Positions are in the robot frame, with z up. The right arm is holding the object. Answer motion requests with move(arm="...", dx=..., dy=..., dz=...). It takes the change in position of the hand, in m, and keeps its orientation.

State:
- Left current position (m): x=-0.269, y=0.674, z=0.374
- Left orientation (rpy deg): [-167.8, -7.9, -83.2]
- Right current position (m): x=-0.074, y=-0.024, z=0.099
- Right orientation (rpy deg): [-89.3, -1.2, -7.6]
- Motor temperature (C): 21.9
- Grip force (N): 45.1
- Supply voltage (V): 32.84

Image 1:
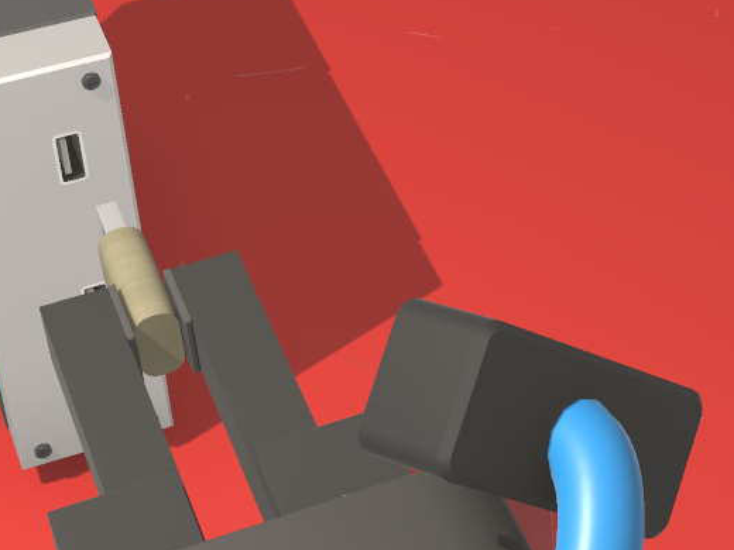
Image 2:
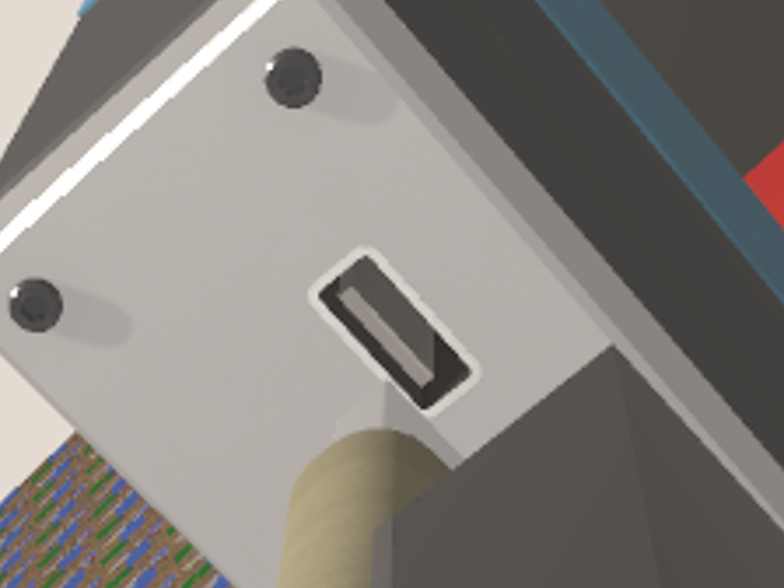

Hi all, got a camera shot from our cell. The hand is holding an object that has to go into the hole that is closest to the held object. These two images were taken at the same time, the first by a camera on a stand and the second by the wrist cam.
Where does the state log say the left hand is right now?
x=-0.269, y=0.674, z=0.374
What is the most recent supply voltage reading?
32.84 V
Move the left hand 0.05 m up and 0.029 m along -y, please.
move(arm="left", dx=0.000, dy=-0.029, dz=0.050)
